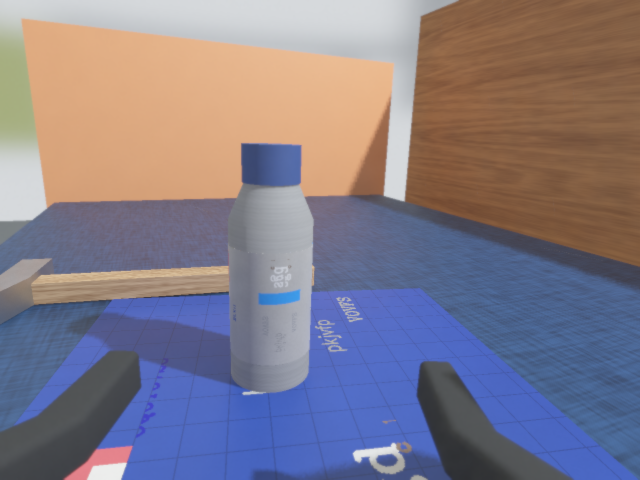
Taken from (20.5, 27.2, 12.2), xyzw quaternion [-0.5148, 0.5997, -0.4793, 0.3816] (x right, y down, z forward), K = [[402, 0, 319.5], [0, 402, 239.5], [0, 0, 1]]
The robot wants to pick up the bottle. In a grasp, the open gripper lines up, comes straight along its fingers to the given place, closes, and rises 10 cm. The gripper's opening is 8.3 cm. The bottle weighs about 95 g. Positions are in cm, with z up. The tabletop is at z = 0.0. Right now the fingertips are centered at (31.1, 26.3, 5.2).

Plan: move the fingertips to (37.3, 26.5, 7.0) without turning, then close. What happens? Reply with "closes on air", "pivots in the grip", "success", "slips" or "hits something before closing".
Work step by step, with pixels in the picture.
Open fingertips: (165, 254) and (357, 261)
Their height above the table: 7.0 cm
Way in: clear.
Between the pads: nothing. They close 0.4 cm short of it.
Answer: closes on air

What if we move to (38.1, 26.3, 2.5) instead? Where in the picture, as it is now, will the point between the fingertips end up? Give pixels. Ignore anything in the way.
(266, 343)
